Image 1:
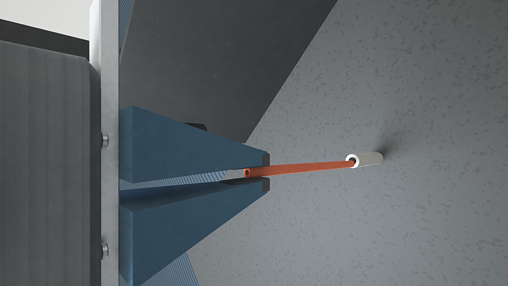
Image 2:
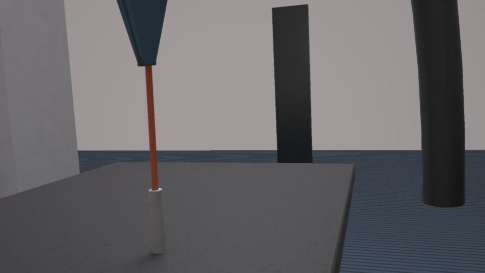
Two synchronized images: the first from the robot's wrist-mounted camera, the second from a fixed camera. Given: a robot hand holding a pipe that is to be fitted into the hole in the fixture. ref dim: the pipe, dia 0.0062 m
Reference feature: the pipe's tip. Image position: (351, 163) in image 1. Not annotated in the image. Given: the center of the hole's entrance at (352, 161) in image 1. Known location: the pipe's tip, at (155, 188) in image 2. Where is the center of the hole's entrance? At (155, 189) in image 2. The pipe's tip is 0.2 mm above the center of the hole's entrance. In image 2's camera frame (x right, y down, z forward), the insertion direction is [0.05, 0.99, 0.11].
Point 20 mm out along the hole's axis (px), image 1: (341, 162)
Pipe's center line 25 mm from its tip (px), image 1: (337, 164)
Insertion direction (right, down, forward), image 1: [0.72, 0.00, 0.69]
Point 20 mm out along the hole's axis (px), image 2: (153, 168)
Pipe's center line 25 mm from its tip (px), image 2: (153, 162)
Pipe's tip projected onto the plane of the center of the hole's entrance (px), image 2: (155, 188)
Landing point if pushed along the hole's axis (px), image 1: (351, 163)
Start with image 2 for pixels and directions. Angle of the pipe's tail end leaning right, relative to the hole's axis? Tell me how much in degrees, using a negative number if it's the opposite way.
1
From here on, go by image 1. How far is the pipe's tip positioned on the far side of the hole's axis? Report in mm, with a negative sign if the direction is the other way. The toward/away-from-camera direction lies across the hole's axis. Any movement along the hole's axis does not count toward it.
1
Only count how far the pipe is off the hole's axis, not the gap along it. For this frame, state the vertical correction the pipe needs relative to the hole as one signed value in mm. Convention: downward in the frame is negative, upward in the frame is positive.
+2 mm
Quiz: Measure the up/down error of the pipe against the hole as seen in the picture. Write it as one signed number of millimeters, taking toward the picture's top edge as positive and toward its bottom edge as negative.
-2 mm
